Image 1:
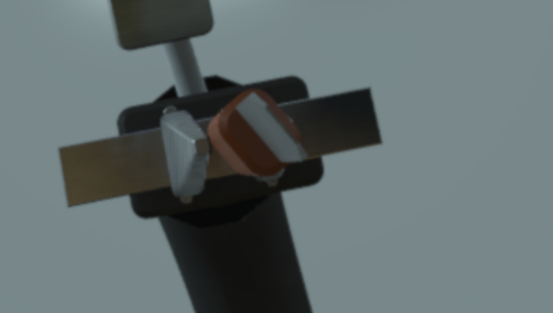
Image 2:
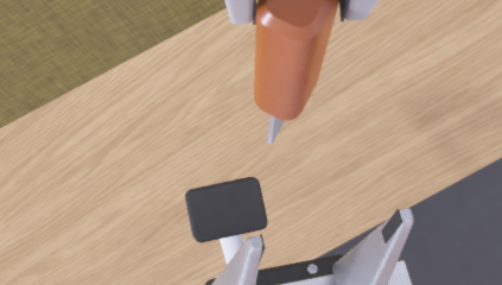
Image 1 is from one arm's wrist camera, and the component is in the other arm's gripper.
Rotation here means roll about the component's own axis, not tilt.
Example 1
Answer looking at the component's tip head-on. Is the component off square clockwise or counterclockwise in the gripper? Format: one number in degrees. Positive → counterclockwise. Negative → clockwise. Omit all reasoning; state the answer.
29.6
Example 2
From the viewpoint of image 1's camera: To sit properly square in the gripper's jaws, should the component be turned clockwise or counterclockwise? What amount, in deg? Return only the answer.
29.6° clockwise
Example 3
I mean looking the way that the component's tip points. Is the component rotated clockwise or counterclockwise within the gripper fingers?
clockwise
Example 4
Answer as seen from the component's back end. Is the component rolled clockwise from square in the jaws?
yes
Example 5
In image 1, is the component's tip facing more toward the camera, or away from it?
toward
